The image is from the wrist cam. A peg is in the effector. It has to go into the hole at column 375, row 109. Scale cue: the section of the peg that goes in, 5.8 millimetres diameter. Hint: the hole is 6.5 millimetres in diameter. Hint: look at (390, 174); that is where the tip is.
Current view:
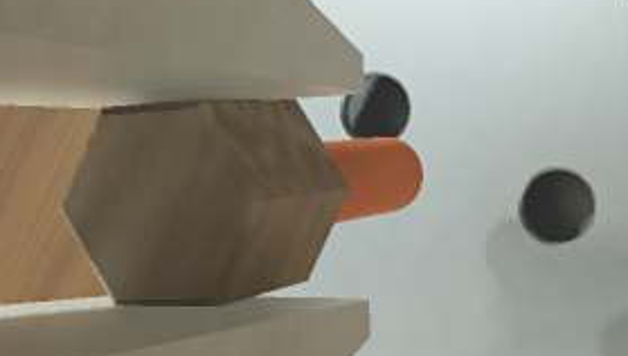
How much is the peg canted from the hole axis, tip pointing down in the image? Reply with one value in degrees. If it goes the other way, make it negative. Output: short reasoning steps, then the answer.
Tip at (390, 174)
30 mm back along its center line: (219, 197)
If it were straight, that would be at (225, 171)
The difference has a component of 26.8 px down in the image
At about 16.79 px/mm, that's 26.8 / 16.79 = 1.6 mm
Its back end leans asin(1.6 / 30) = 3° that way, so its tip points up in the image
Answer: -3
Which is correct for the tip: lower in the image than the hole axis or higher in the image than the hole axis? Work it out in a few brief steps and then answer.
Tip at (390, 174), hole at (375, 109)
Gap along the axis ≈ 18.3 mm
Pushed straight in, it lands at (457, 175)
Its miss has a component of 58.6 px down in the image
Scale that way ≈ 11.06 px/mm
Offset = 58.6 / 11.06 = 5.3 mm
Answer: Lower
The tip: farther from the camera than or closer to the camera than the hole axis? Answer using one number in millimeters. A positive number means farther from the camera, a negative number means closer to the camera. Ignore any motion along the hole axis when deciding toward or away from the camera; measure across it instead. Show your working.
Tip at (390, 174), hole at (375, 109)
Gap along the axis ≈ 18.3 mm
Pushed straight in, it lands at (457, 175)
Its miss has a component of 88.2 px closer to the camera
Scale that way ≈ 10.52 px/mm
Offset = 88.2 / 10.52 = 8.4 mm
Answer: -8.4
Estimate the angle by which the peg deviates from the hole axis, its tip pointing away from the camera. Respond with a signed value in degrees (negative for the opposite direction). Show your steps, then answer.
If it were straight, the peg would be seen about 19° from end-on
It's seen about 20° from end-on
Its back end leans 20 - 19 = 1° farther from the camera, so its tip points closer to the camera
Answer: -1
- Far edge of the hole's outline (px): (342, 107)
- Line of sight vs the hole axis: 20 deg
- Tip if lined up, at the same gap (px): (298, 99)
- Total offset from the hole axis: 9.9 mm
